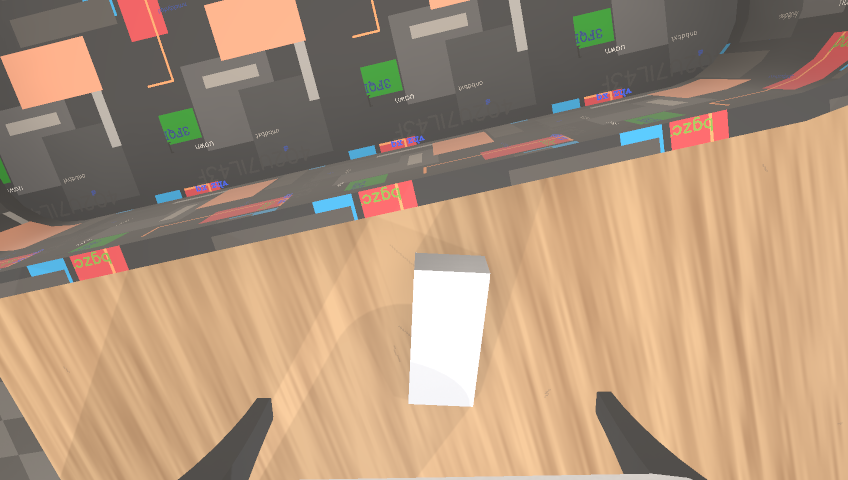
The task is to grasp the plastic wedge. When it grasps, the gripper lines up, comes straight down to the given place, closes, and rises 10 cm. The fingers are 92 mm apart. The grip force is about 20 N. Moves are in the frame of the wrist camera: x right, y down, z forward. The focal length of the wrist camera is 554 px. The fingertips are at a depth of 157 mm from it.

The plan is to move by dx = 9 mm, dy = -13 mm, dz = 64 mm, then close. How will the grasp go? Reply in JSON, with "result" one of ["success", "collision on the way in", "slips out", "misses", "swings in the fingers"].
{"result": "success"}

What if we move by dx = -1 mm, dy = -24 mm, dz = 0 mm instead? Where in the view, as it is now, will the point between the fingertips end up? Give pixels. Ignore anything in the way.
(428, 319)

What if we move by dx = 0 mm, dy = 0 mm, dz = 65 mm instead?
(430, 356)

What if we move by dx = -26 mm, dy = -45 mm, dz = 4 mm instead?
(343, 247)

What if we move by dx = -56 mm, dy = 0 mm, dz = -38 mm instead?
(175, 456)

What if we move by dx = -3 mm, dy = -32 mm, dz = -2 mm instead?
(423, 291)

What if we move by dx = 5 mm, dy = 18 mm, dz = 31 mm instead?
(447, 430)
